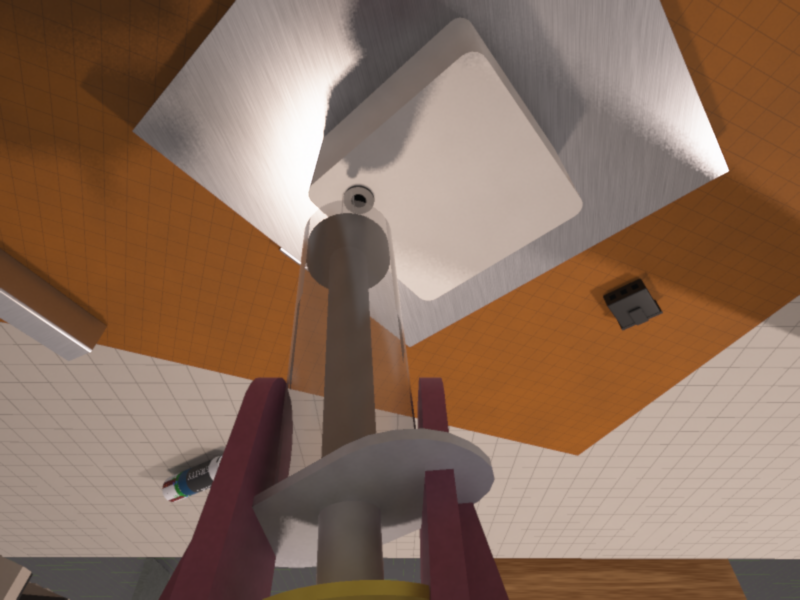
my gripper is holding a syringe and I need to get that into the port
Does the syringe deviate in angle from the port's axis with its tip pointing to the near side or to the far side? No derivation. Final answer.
Far side

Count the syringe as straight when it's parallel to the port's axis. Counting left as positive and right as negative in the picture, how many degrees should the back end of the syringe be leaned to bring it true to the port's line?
5°

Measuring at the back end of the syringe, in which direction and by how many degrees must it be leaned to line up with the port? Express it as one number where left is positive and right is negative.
+5°

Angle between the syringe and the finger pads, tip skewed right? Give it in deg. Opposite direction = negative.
-5

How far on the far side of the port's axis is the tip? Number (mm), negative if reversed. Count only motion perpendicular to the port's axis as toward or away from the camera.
-5.0

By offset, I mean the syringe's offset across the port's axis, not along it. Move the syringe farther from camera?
Yes
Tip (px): [348, 195]
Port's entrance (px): [358, 200]
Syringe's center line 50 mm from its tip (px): [348, 305]
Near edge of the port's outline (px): [359, 194]
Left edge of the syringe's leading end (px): [342, 194]
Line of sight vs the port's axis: 32°
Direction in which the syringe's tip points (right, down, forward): [-0.08, -0.67, 0.74]
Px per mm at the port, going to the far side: 2.7
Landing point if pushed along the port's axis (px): [349, 185]
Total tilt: 5°
